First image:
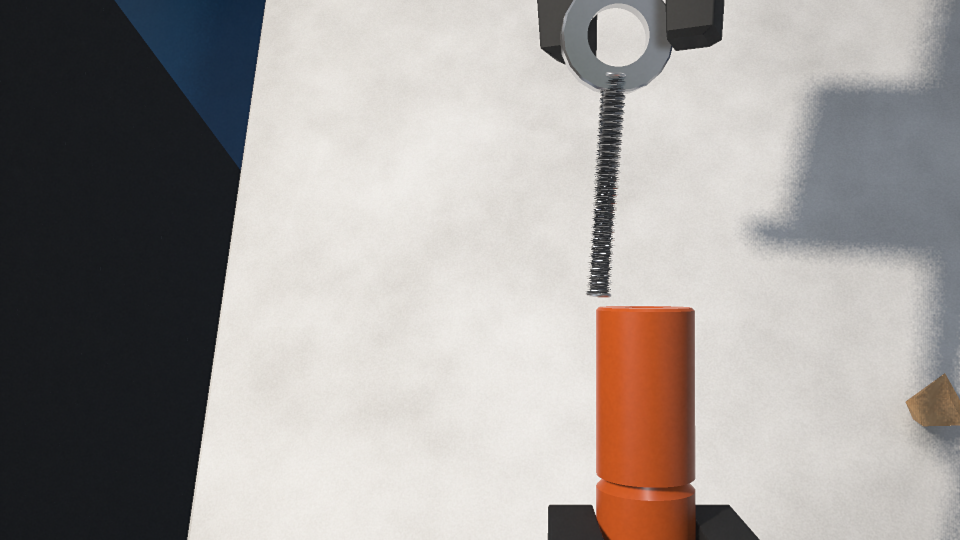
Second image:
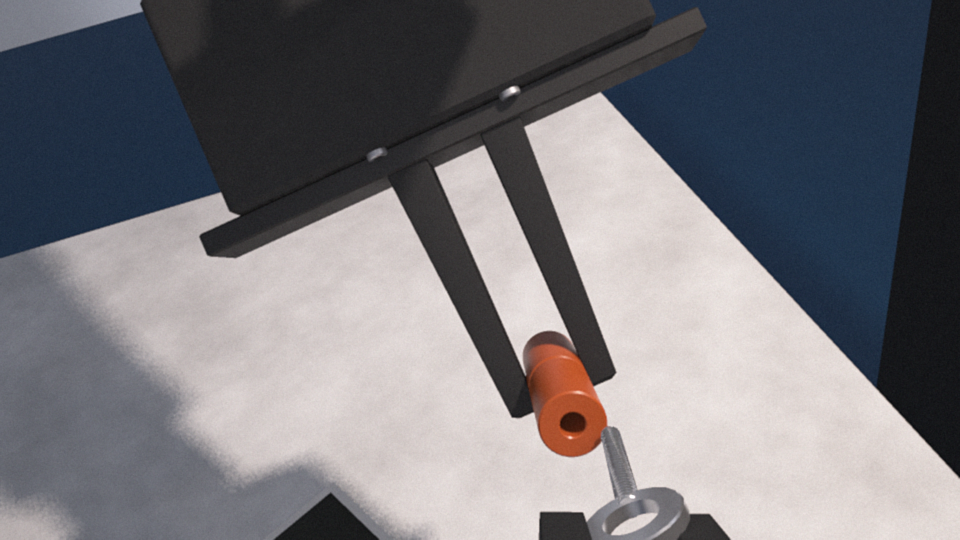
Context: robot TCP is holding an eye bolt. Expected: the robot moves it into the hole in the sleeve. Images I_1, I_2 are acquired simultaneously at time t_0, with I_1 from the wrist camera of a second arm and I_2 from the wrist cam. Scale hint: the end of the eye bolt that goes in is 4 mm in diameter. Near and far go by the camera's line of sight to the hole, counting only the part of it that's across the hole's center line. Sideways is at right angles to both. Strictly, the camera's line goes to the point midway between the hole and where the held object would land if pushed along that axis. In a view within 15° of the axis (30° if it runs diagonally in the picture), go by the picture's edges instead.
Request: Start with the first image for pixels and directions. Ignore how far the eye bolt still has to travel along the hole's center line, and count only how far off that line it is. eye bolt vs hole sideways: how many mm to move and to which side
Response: 6.7 mm, right
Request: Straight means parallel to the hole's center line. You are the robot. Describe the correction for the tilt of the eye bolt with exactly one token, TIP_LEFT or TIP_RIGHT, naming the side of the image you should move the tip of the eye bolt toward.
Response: TIP_RIGHT
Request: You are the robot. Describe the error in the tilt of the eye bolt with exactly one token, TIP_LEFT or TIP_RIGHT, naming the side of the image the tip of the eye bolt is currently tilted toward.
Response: TIP_LEFT
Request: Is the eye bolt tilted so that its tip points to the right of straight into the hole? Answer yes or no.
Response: no
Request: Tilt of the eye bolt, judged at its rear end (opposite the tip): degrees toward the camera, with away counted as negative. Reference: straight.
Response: 3°
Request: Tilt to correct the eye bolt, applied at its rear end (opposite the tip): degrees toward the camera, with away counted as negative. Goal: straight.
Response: -3°
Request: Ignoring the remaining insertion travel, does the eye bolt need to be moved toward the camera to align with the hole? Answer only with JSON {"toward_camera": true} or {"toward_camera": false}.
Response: {"toward_camera": true}
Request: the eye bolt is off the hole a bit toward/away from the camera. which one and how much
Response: away, 3.2 mm
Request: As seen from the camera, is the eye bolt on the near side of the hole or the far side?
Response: far
